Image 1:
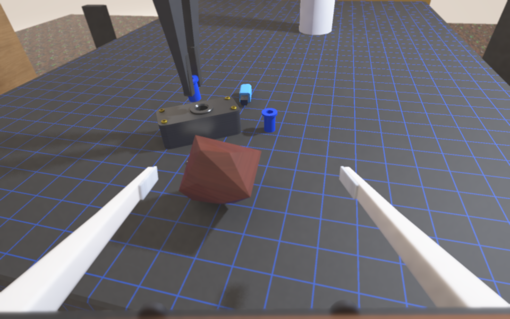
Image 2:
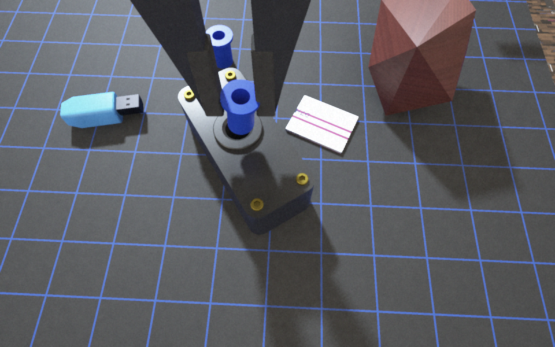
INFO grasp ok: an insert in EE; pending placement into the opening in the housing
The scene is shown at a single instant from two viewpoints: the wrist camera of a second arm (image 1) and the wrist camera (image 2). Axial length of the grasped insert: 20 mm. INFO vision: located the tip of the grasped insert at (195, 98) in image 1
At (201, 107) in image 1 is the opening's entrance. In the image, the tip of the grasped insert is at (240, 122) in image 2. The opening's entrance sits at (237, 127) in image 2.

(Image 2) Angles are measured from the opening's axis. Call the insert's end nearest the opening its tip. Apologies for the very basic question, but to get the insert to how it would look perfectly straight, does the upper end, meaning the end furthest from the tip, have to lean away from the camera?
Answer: Yes
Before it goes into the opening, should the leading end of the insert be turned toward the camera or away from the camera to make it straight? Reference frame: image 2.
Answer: toward
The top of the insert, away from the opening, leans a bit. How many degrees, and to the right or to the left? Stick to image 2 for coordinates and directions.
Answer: 4° to the right
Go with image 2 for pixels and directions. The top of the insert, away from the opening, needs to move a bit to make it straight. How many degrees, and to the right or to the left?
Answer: 4° to the left
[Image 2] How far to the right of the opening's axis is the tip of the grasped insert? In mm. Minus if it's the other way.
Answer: +1.7
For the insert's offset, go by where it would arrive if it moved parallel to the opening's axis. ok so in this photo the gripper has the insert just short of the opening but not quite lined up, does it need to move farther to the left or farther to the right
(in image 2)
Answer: farther to the left
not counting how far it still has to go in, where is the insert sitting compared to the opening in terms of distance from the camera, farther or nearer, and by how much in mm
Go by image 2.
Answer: nearer, 4.2 mm
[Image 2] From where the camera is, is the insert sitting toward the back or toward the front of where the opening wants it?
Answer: front
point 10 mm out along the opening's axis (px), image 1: (199, 97)
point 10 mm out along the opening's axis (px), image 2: (235, 114)
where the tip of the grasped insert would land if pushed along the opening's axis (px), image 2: (242, 134)
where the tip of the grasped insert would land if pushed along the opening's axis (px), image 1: (196, 108)
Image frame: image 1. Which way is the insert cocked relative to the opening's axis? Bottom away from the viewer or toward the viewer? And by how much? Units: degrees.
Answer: away, 3°
